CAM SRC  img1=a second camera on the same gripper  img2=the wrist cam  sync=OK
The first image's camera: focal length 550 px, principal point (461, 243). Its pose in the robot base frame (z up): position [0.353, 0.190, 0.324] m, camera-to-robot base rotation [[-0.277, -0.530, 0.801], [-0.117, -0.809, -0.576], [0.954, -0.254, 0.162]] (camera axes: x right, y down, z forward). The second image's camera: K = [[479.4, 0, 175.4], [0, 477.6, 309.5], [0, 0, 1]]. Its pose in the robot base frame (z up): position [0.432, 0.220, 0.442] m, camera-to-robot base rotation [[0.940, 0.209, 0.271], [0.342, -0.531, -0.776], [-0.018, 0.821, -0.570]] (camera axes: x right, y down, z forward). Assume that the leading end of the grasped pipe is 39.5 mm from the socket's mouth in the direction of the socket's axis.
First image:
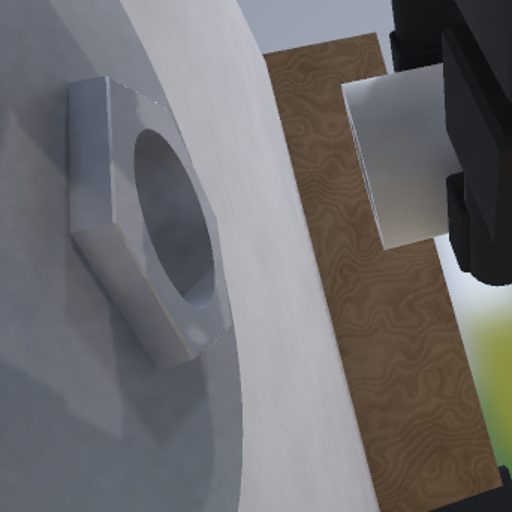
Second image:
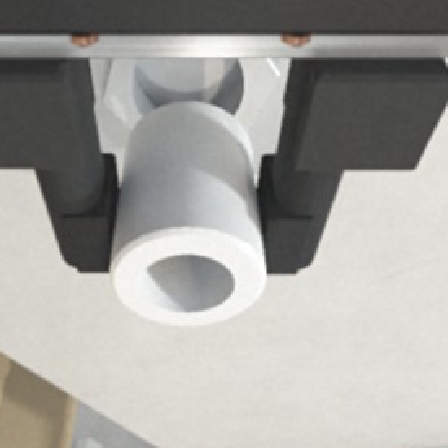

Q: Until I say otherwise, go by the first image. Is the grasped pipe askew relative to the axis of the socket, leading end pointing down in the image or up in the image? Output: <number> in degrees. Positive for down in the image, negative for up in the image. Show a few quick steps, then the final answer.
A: Leading end at (363, 169)
10 mm back along its center line: (407, 159)
If it were straight, that would be at (407, 159)
The difference has a component of 0.0 px down in the image
At about 4.59 px/mm, that's 0.0 / 4.59 = 0.0 mm
Its tail end leans asin(0.0 / 10) = 0° that way
Final answer: 0
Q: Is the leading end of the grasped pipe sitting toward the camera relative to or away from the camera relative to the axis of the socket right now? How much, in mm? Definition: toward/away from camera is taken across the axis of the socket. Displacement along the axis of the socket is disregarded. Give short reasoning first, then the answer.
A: The first image: leading end at (363, 169), socket at (179, 220)
The second image: leading end at (187, 159), socket at (187, 90)
Let g be the gap along the axis, d the offset away from the first image's camera, and s the offset downward in the first image
s ≈ -1.5 mm
In the first image it looks 37.5 mm out along the axis: 0.96 g + 0.28 d = 37.5
In the second image it looks 0.1 mm across the axis (right is positive): 0.68 d - 0.73 s = 0.1
Solving: g = 39.5 mm, d = -1.5 mm
Final answer: toward, 1.5 mm
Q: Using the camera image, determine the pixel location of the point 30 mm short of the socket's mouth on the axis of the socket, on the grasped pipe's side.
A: (322, 186)
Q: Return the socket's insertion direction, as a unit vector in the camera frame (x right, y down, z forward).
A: [-0.95, 0.25, -0.16]
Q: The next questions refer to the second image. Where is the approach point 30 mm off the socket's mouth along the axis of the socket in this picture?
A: (187, 144)
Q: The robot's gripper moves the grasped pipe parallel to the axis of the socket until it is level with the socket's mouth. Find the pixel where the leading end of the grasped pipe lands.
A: (188, 84)
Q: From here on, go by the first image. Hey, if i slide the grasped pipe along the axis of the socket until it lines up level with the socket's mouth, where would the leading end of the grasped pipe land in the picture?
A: (175, 213)
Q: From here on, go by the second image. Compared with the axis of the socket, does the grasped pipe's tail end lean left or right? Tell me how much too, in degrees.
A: 0°
